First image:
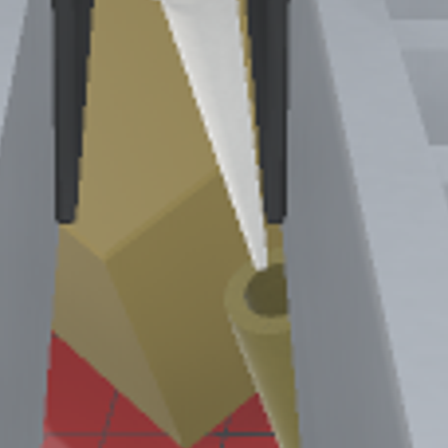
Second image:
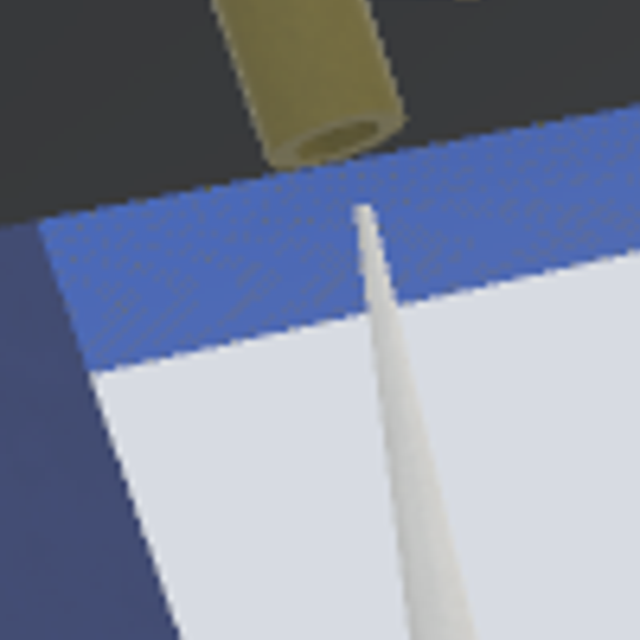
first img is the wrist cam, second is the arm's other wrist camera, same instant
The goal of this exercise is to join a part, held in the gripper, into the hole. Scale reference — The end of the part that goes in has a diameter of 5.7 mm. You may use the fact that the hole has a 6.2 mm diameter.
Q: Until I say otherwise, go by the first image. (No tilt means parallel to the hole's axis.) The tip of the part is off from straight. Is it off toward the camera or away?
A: away
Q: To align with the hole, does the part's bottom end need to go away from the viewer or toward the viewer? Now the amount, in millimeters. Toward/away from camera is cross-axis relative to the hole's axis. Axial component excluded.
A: away, 2 mm
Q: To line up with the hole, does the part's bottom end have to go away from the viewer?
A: yes
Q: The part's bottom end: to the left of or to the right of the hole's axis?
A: left
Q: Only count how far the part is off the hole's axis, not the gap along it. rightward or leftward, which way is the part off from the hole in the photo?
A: leftward
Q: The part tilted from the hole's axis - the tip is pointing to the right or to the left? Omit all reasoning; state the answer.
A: left
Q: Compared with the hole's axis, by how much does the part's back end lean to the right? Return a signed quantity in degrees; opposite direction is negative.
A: 3.6
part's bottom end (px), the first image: (261, 264)
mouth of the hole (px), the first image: (279, 289)
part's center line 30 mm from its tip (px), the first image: (217, 75)
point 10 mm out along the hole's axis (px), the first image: (248, 209)
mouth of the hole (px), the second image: (337, 140)
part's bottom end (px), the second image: (363, 207)
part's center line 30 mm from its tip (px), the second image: (439, 619)
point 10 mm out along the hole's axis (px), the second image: (385, 280)
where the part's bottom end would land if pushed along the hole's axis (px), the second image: (337, 132)
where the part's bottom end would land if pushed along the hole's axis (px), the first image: (277, 306)
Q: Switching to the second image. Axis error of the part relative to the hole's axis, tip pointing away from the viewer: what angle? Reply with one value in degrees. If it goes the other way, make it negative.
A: 16.5
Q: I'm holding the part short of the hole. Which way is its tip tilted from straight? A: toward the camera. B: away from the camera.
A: B
